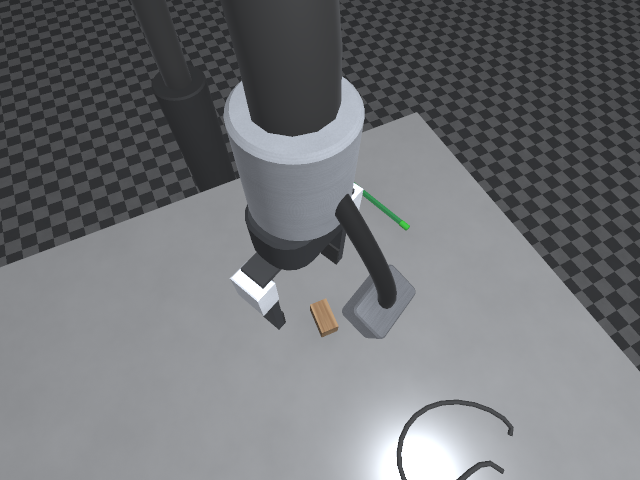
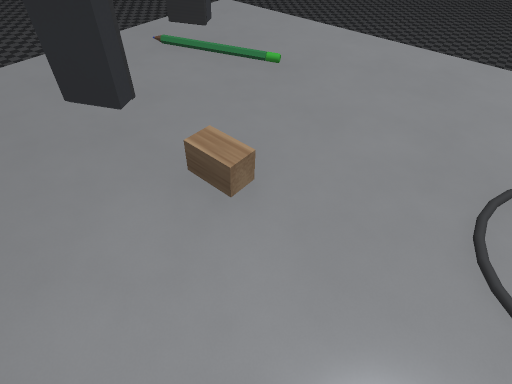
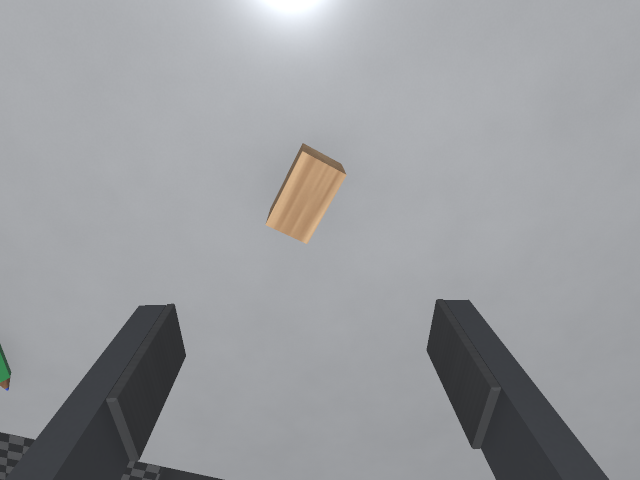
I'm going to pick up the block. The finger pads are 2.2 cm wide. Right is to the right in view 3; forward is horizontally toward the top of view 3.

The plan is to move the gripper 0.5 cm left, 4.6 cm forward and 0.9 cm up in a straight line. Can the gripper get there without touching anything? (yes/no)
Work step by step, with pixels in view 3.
Path of the gripper's tip: [307, 327] to [285, 205]
Height above the table: 7.1 cm to 8.0 cm
Nothing is in the way.
Answer: yes
